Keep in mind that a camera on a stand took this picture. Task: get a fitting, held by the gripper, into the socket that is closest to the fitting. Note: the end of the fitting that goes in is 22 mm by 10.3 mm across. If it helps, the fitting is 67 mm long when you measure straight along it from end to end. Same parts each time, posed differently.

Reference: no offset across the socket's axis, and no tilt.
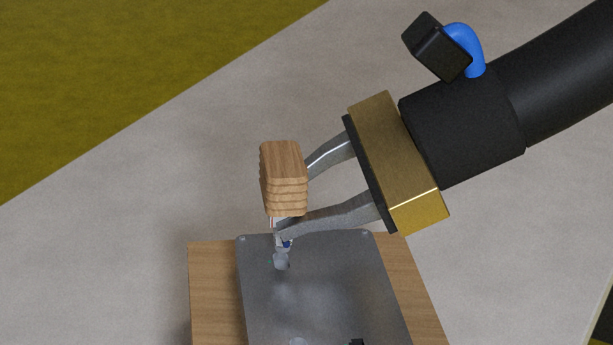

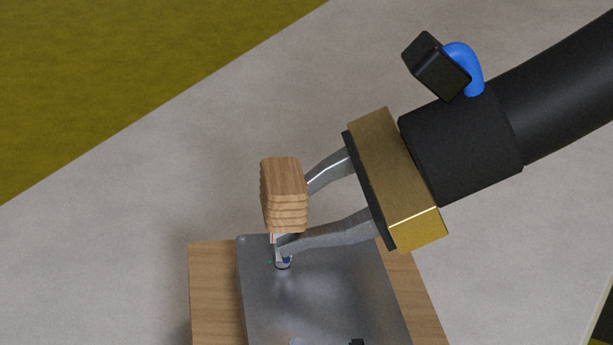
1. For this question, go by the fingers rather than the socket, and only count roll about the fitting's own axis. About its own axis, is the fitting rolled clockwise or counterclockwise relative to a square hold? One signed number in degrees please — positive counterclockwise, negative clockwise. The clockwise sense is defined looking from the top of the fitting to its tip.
0.0
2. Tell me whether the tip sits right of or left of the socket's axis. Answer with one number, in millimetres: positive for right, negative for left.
0.1
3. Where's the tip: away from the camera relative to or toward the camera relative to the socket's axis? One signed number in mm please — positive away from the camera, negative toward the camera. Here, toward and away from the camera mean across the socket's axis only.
0.0
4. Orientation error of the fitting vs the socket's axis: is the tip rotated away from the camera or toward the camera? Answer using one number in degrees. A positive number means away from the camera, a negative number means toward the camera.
-0.1
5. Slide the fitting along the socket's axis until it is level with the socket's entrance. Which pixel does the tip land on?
(281, 260)
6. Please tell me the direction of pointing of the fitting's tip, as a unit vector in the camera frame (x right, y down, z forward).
[-0.04, 0.87, 0.49]

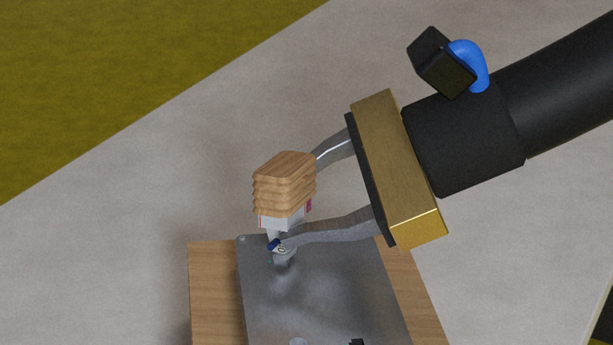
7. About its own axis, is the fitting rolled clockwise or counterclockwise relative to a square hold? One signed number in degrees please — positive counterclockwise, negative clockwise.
-30.7
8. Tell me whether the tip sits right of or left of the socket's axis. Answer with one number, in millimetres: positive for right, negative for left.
2.9
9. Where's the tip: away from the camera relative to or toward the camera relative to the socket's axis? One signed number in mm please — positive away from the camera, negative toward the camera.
0.5
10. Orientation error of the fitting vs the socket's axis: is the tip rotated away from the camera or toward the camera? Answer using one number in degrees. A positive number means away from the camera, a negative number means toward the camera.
-8.8
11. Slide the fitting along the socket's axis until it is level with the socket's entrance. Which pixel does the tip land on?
(285, 260)
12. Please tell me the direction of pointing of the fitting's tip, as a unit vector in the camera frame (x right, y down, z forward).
[0.00, 0.94, 0.35]

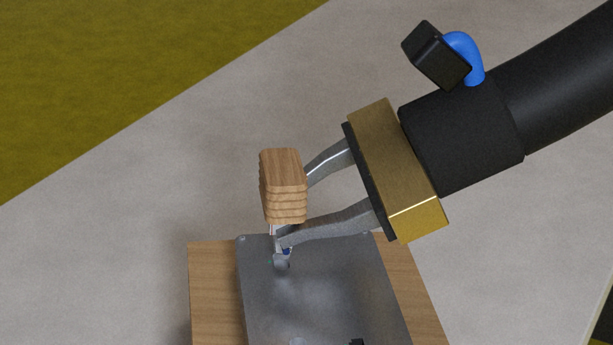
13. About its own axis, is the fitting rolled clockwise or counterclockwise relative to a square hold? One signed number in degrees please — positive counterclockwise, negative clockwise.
0.0
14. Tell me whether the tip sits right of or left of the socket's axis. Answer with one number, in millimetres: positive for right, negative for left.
0.0
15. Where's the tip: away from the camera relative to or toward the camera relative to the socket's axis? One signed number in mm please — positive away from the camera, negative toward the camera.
-0.1
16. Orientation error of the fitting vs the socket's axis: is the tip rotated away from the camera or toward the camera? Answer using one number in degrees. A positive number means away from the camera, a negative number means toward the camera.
0.2
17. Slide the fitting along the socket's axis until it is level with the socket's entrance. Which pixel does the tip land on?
(281, 260)
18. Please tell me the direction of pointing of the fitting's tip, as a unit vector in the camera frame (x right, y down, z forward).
[-0.02, 0.87, 0.49]

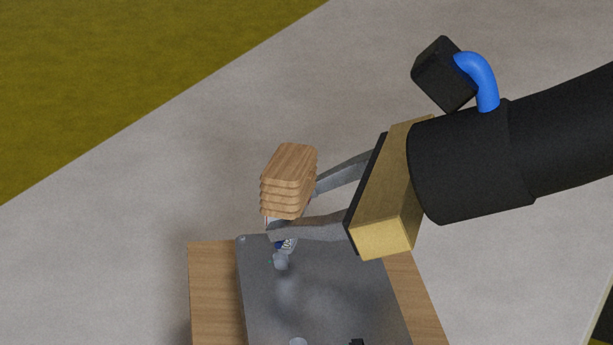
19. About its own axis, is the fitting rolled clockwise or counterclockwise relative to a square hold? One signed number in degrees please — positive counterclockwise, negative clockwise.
0.0
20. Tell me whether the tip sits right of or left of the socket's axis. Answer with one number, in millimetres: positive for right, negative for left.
4.2
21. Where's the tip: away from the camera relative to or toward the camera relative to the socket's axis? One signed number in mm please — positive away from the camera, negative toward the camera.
2.1
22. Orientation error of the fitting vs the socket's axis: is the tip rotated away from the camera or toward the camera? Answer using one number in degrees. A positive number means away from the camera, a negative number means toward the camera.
0.0
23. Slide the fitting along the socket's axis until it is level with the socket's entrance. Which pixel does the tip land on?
(287, 259)
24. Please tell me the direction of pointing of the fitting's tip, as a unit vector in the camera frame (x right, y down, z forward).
[-0.03, 0.87, 0.49]

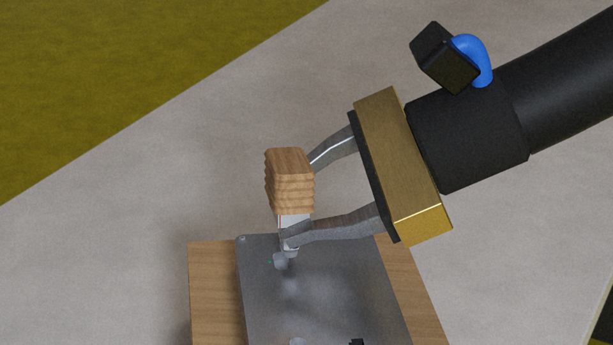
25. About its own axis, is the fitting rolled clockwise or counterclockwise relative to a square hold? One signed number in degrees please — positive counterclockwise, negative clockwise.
2.0
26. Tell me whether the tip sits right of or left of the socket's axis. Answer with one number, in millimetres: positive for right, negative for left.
4.8
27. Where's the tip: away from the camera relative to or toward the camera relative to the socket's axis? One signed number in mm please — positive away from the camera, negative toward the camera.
0.3
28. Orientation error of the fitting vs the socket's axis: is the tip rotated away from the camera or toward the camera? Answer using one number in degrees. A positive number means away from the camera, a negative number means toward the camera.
-8.0
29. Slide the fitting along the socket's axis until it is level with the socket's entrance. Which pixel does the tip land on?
(288, 260)
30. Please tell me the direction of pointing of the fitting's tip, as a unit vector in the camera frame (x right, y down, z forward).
[-0.01, 0.93, 0.36]

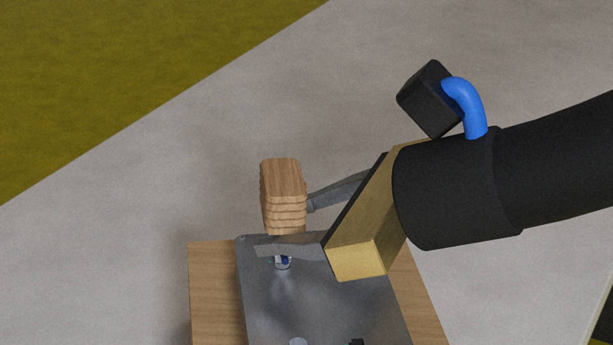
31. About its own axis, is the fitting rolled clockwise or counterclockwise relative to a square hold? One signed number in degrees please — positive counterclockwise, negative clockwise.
28.3
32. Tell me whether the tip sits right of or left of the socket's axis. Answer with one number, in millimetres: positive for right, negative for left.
-0.1
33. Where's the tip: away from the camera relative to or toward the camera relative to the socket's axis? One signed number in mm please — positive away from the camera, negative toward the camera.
-0.1
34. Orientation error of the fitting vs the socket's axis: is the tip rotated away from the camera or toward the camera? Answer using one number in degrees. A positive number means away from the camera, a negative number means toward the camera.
0.0
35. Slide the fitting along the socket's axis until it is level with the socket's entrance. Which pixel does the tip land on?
(281, 260)
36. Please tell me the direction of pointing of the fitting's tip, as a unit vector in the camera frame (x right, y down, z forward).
[-0.03, 0.87, 0.49]

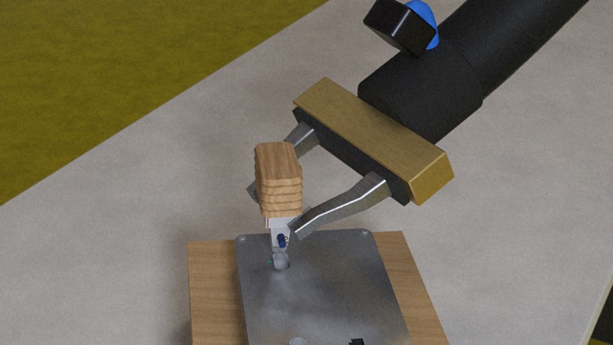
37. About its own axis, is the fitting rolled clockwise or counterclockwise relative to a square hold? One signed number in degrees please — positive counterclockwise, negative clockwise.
-24.2
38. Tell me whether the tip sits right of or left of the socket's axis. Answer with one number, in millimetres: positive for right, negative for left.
-2.4
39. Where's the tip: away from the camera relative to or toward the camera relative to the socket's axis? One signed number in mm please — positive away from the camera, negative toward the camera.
7.4
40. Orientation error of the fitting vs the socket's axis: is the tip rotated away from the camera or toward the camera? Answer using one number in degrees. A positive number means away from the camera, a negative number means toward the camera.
0.1
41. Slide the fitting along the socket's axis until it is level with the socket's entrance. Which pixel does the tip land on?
(277, 254)
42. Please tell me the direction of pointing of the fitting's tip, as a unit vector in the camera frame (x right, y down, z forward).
[-0.01, 0.87, 0.49]
